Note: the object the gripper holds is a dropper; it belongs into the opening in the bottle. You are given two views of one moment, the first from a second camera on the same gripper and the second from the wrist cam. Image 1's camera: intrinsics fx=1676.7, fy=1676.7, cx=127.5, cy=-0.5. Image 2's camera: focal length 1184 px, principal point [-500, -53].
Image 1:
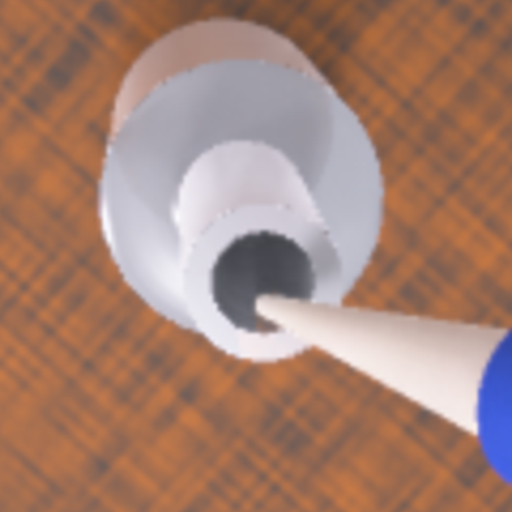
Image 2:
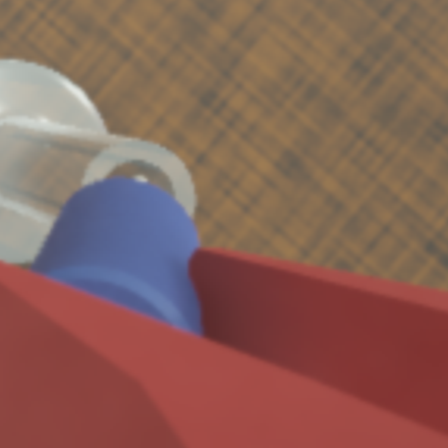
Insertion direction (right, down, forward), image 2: [0.02, 0.06, 1.00]
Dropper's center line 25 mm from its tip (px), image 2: [133, 209]
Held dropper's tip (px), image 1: [263, 304]
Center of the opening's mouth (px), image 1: [263, 282]
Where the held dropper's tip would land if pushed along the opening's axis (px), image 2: [137, 182]
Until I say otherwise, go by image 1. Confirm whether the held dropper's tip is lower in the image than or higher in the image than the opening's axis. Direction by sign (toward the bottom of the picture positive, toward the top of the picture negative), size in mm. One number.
2.5
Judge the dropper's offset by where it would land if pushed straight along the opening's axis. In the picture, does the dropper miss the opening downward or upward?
It misses downward in the picture.
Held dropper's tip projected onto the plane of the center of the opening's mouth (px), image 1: [263, 303]
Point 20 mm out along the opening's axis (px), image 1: [274, 327]
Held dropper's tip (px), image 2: [139, 183]
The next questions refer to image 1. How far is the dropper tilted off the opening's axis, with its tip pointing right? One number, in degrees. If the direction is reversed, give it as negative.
-29
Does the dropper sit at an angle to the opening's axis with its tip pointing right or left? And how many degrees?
29° left
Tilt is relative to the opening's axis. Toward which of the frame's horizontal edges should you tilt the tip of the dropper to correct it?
Toward the top edge
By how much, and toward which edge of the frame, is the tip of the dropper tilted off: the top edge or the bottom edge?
2° toward the bottom edge
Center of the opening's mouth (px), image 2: [137, 197]
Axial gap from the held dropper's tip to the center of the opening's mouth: 0.7 mm
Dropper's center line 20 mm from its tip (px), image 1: [364, 338]
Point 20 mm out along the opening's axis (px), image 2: [207, 217]
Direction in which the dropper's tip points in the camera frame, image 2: [0.50, 0.02, 0.86]
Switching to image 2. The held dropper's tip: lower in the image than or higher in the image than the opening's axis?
Higher
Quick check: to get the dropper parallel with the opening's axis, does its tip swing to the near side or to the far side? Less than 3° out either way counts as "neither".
Near side
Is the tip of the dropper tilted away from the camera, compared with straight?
Yes
